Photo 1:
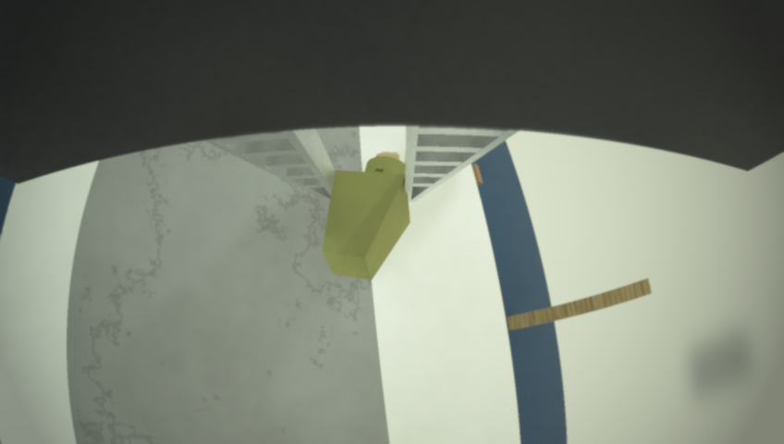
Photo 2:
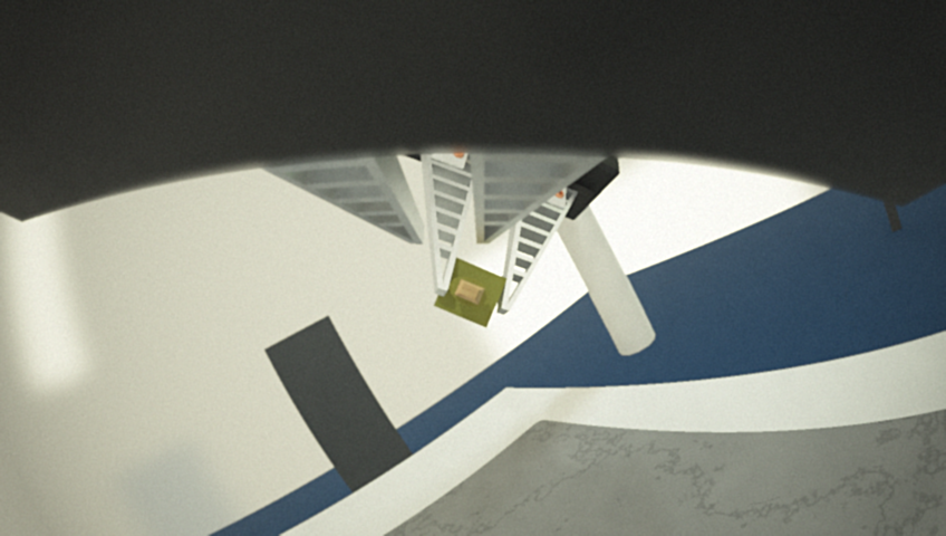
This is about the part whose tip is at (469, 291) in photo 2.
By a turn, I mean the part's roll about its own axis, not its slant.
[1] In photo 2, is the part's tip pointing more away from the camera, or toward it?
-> Toward
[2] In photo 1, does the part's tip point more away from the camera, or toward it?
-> Away
